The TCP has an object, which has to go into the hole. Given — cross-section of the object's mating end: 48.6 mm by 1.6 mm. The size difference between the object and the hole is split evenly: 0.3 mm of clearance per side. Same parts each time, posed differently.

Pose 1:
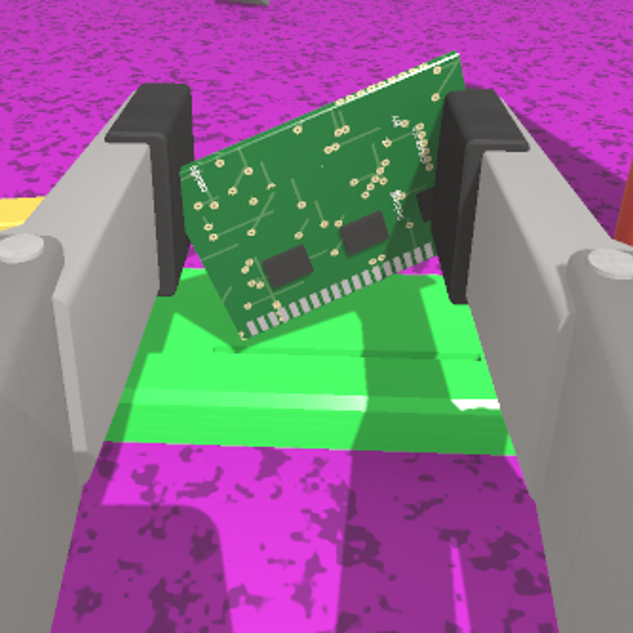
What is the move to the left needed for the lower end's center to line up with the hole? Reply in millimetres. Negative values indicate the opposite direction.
3.1

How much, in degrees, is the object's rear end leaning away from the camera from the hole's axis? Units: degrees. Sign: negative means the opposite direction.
-16.9

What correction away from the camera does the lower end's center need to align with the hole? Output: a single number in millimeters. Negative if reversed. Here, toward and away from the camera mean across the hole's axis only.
-2.4

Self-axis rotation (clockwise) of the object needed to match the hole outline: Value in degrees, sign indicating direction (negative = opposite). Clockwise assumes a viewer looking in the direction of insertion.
17.0

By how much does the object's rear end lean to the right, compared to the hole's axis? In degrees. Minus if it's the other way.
-15.2

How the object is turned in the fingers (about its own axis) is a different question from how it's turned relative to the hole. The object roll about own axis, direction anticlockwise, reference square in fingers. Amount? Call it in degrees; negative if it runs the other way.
19.3

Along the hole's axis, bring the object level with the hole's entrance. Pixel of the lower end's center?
(363, 346)

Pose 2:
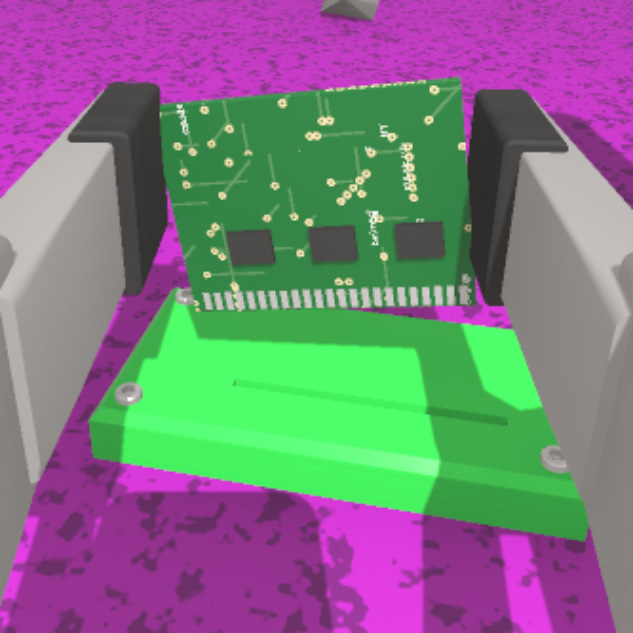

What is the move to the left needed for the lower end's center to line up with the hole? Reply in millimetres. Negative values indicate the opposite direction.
-6.8

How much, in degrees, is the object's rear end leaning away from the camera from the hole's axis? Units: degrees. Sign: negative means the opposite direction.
0.3

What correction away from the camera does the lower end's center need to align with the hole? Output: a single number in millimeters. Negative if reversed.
-1.0

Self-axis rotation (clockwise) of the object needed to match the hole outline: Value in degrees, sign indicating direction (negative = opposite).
0.7

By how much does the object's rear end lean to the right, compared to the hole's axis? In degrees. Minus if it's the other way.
-9.4

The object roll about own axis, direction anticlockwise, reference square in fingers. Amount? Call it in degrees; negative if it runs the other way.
-9.0

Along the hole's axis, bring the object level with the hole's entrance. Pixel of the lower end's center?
(328, 394)

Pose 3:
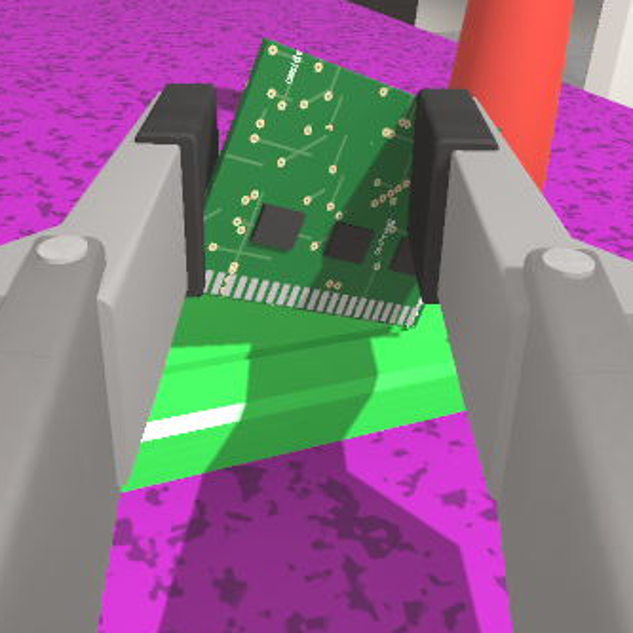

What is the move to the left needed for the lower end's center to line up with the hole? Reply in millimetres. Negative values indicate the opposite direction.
2.4

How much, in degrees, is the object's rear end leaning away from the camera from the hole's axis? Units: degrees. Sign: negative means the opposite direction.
12.2

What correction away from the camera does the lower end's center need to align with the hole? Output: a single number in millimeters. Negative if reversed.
5.1

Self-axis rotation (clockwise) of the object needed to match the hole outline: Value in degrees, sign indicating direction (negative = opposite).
3.4

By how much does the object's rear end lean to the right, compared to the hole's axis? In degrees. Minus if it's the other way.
15.8

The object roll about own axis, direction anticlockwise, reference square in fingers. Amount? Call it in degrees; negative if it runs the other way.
31.9

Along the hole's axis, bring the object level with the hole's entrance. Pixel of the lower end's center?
(298, 367)

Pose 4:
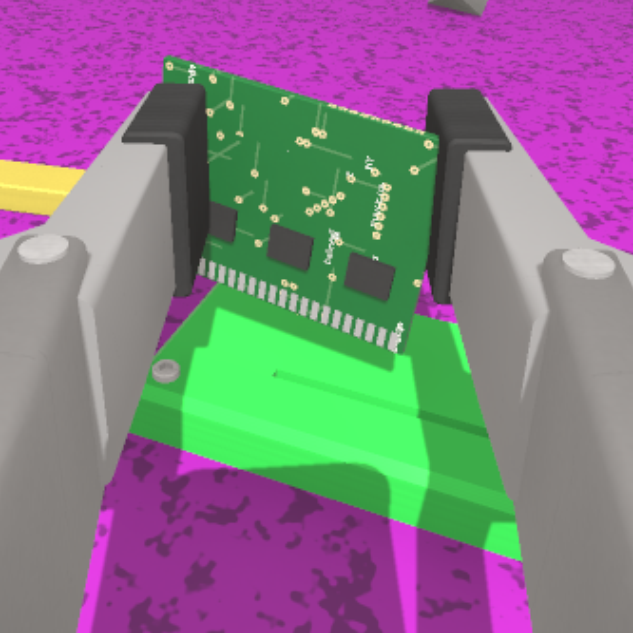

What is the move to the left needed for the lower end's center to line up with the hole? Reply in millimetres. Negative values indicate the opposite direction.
-25.2

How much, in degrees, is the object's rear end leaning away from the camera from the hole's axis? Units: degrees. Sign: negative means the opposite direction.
-1.8

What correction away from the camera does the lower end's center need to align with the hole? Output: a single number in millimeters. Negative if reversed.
-9.0

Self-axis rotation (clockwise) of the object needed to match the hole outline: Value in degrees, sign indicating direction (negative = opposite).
-4.0

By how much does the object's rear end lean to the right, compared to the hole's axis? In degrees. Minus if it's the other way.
5.4

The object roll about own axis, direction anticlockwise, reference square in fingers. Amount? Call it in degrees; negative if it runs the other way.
-22.7

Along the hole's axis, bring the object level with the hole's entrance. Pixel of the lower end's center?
(269, 361)

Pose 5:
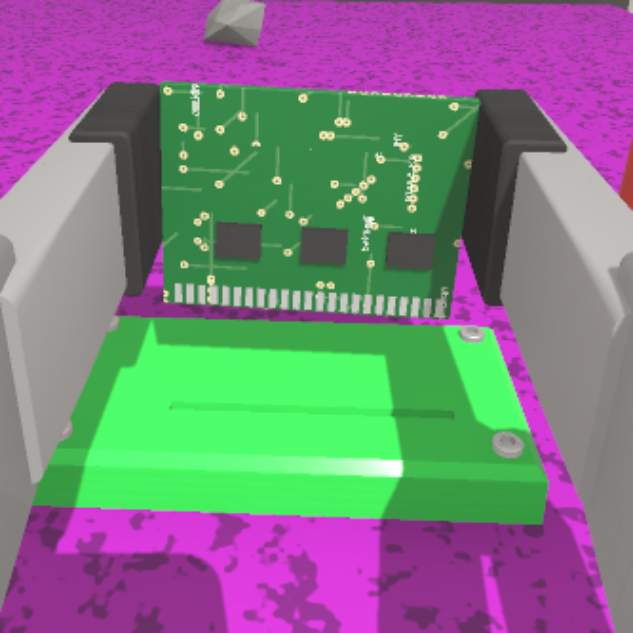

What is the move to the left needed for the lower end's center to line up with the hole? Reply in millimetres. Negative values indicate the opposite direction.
-1.3

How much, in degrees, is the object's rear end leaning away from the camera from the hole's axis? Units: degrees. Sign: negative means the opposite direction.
0.0

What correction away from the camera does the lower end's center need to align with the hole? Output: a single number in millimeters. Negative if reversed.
-4.6

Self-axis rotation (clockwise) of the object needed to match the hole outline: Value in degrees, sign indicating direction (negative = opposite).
0.0

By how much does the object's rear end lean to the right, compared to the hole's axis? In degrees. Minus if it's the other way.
2.1

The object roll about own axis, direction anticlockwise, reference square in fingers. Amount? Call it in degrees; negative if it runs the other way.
0.0

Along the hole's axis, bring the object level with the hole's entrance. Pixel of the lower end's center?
(304, 393)

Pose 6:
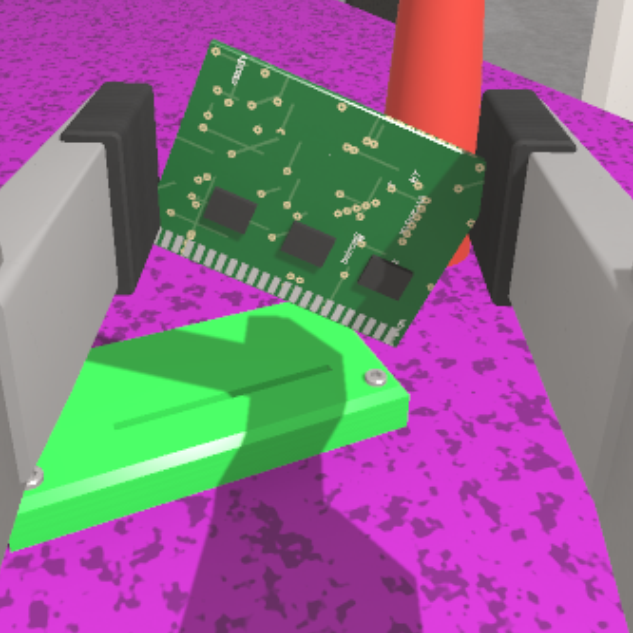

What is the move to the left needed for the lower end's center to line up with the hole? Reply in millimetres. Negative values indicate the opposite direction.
8.3

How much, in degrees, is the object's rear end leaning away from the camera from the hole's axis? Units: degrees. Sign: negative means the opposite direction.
-7.6

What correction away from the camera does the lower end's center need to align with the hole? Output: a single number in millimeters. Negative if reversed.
18.5

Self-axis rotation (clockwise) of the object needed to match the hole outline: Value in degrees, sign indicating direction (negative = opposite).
-32.1

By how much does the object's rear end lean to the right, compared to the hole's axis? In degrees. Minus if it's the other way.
20.8

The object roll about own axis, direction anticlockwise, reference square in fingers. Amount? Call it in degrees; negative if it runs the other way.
-7.3

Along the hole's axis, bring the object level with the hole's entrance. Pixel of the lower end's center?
(269, 457)

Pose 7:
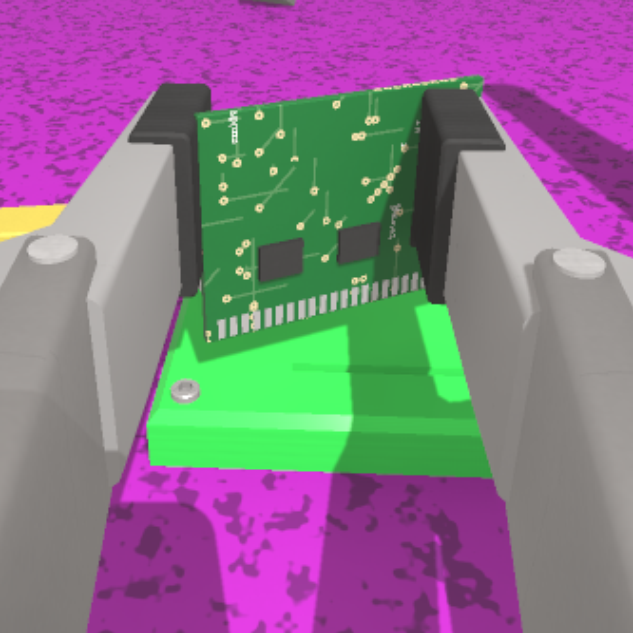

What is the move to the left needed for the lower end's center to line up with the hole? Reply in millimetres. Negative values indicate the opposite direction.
-16.8

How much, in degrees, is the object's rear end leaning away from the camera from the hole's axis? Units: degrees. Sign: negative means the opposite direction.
0.0

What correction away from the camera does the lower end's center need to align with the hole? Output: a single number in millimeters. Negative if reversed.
-1.4

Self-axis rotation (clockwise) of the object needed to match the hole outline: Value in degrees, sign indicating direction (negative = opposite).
26.1

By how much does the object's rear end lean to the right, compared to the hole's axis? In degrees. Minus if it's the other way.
0.0

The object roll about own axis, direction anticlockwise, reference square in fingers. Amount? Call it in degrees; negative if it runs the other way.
26.1

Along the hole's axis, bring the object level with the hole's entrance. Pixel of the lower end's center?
(338, 356)

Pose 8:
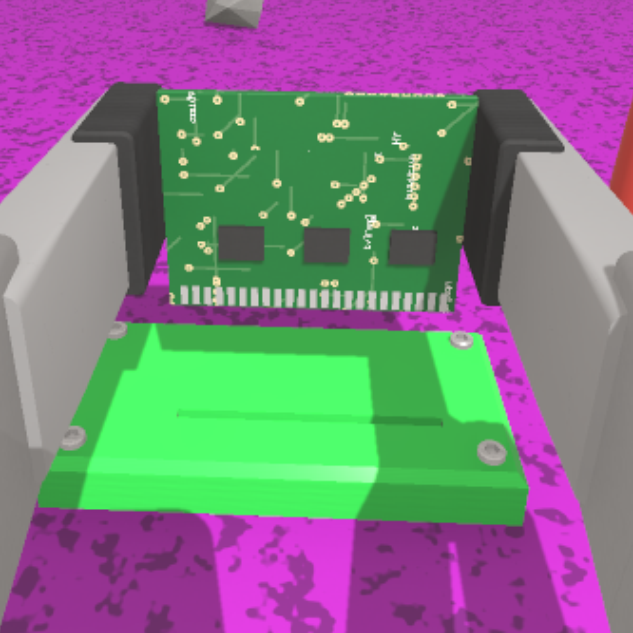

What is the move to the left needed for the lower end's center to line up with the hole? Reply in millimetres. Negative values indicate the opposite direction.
0.0

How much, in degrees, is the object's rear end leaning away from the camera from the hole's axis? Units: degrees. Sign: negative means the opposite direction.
0.0

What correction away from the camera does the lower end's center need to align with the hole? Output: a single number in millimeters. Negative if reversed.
0.0

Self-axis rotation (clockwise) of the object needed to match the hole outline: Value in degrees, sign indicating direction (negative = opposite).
0.0

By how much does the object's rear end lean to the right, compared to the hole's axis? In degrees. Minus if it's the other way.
0.0

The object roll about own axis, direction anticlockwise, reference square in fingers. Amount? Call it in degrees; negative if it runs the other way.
0.0

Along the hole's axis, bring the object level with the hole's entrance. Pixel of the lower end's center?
(308, 417)
